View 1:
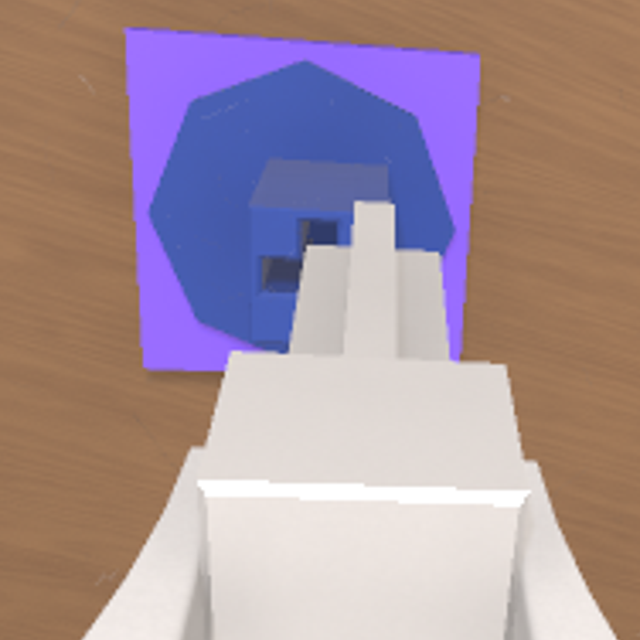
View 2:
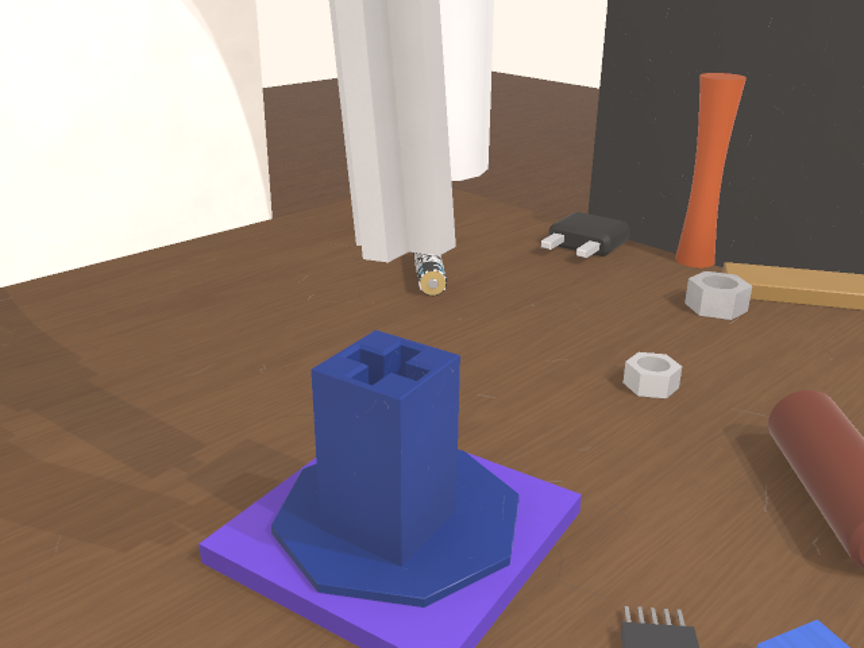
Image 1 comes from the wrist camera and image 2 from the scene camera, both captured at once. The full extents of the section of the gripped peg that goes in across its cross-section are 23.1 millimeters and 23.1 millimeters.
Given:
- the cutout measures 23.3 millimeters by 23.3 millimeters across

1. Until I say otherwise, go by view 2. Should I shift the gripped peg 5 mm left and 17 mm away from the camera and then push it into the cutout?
No. Swing the gripped peg's back end 5 deg right and 4 deg toward the camera, pivoting on its tip. Then make that move, and guide it straight in.
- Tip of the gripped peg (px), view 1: [372, 266]
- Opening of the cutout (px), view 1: [318, 279]
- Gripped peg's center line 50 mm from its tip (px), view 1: [368, 396]
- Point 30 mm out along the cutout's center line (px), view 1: [311, 323]
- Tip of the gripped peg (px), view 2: [405, 246]
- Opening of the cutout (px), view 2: [386, 361]
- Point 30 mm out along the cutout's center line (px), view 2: [385, 256]
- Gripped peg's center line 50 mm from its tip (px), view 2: [384, 14]
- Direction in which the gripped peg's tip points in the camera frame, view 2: [0.07, 0.93, 0.37]
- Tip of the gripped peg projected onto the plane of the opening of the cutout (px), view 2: [405, 392]
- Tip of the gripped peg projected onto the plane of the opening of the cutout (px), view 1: [373, 216]
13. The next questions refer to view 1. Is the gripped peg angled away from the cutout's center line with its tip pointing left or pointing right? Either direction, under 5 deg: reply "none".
none
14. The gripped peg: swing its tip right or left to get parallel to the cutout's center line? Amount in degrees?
Left, 1 deg
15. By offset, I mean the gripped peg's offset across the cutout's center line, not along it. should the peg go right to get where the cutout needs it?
no
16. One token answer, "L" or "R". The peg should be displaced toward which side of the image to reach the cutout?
L
